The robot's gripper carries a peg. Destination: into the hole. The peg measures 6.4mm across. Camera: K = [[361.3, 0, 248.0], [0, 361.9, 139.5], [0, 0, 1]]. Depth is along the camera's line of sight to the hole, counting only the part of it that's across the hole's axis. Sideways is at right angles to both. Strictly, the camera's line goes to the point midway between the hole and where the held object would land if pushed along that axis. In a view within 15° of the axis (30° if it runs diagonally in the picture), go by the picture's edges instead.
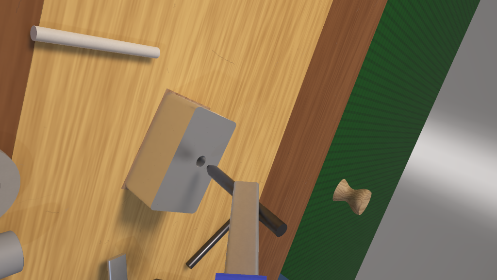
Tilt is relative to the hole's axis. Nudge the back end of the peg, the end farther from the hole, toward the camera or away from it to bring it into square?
Away from it

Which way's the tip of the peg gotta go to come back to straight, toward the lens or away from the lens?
Toward

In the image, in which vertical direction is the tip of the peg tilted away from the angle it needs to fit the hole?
Up

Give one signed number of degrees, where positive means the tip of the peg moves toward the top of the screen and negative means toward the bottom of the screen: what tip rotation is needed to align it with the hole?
-5.6
